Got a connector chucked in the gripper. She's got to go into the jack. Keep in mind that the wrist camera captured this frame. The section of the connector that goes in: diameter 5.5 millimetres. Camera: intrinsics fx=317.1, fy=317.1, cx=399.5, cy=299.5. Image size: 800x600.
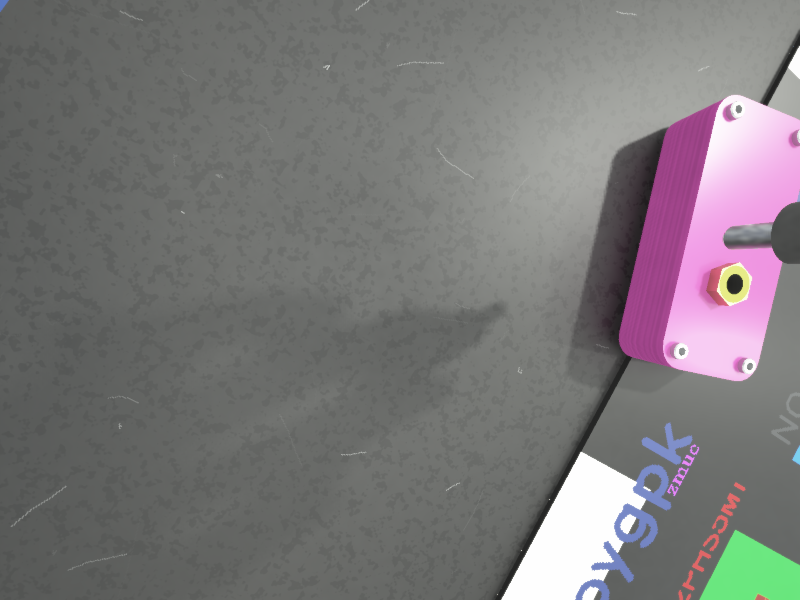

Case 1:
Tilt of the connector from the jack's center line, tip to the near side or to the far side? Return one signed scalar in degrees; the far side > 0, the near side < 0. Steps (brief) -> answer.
If it were straight, the connector would be seen about 56° from end-on
It's seen about 56° from end-on
Its back end leans 56 - 56 = 0°
Answer: 0
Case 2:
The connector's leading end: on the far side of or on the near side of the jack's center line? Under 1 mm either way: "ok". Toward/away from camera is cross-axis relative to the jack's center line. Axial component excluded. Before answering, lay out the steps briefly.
Tip at (728, 238), jack at (734, 284)
Gap along the axis ≈ 16.0 mm
Pushed straight in, it lands at (662, 245)
Its miss has a component of 73.2 px to the near side
Scale that way ≈ 2.83 px/mm
Offset = 73.2 / 2.83 = 25.9 mm
Answer: near side
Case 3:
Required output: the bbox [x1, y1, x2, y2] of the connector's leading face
[722, 229, 735, 246]
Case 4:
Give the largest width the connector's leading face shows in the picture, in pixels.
17
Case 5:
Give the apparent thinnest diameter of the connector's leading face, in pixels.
13
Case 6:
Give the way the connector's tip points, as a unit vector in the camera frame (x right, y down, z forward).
[-0.19, -0.10, 0.98]
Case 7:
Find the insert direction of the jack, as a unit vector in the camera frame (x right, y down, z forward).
[-0.17, -0.05, 0.98]
